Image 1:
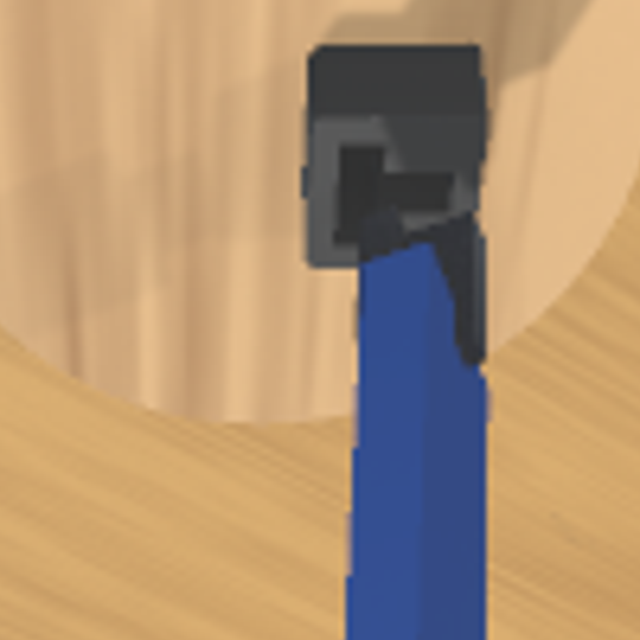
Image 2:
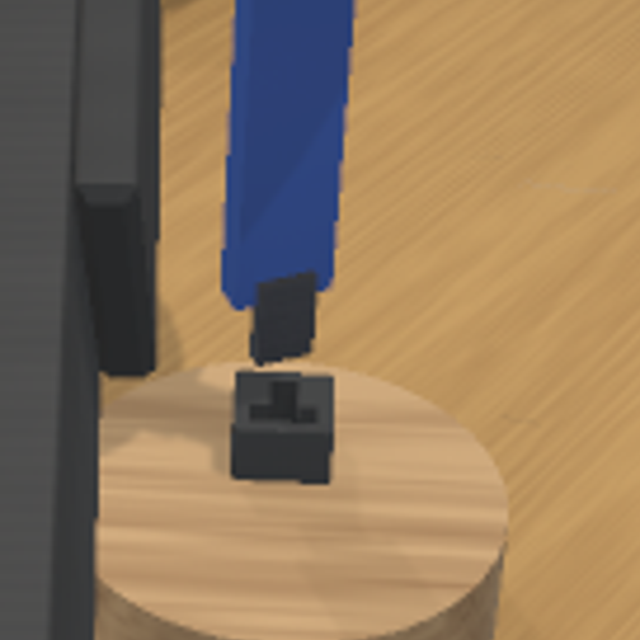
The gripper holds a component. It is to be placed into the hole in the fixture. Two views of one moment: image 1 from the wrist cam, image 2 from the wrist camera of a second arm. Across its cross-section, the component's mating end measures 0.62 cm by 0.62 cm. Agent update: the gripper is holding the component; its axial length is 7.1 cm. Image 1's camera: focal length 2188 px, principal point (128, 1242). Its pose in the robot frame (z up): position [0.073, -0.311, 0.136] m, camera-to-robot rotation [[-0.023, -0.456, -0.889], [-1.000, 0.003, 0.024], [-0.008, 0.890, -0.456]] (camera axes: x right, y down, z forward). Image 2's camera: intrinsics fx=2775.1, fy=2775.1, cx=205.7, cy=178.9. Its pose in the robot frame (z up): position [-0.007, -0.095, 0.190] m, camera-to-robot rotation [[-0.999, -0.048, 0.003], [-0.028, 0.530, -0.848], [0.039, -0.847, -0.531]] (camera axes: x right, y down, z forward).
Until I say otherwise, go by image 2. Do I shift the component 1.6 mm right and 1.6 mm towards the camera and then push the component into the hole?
No. Tilt the component's tail end 4° away from the camera, pivoting on its tip. Twist it 24° clockwise, as seen from its tail end. Then make that move, and slide it straight in.

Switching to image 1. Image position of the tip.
(429, 241)

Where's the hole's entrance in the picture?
(394, 194)

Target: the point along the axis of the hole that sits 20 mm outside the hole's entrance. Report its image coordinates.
(411, 435)

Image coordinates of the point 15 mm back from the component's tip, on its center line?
(424, 427)

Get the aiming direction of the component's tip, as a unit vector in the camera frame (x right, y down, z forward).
[0.08, -0.89, 0.45]

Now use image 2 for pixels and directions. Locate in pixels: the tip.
(272, 343)

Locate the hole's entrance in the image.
(284, 401)

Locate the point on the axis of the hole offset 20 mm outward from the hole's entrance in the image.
(295, 238)

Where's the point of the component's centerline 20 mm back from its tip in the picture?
(283, 185)

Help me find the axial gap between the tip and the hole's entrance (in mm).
6.1

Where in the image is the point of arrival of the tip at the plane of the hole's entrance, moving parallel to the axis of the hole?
(269, 391)

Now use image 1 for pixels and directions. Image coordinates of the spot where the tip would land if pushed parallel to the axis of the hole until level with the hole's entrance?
(424, 171)

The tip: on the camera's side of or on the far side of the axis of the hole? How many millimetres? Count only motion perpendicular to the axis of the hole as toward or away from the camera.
1.2 mm to the camera's side

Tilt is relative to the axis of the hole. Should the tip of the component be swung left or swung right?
It should be swung left.

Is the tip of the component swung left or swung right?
It's swung right.

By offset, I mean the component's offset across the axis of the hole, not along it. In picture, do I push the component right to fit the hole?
No

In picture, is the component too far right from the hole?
Yes
